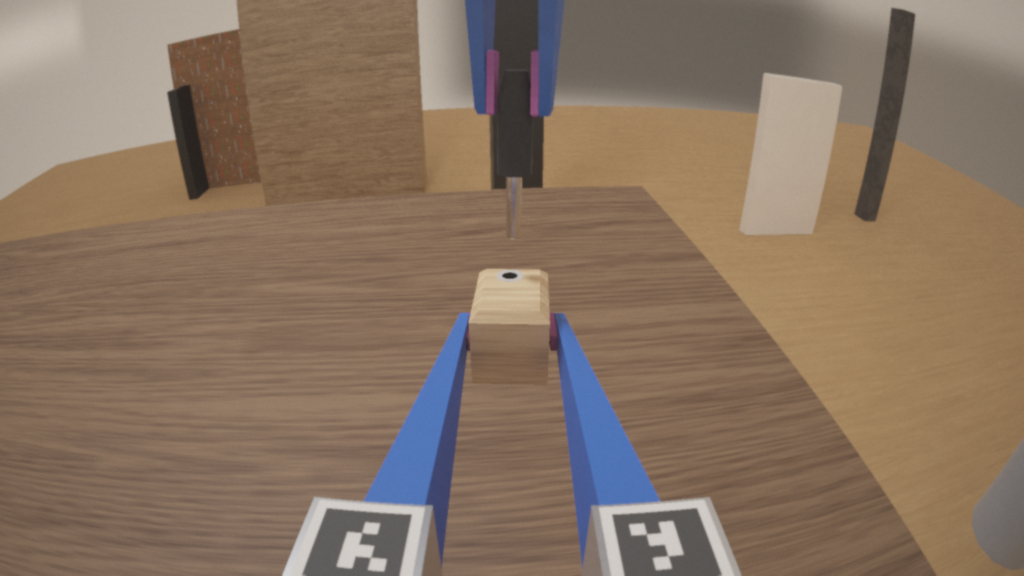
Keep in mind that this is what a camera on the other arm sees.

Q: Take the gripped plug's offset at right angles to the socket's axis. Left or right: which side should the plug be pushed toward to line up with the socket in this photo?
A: left
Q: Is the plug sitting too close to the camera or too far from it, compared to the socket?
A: Too far
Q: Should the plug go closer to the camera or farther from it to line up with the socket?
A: Closer
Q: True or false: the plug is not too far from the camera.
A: False
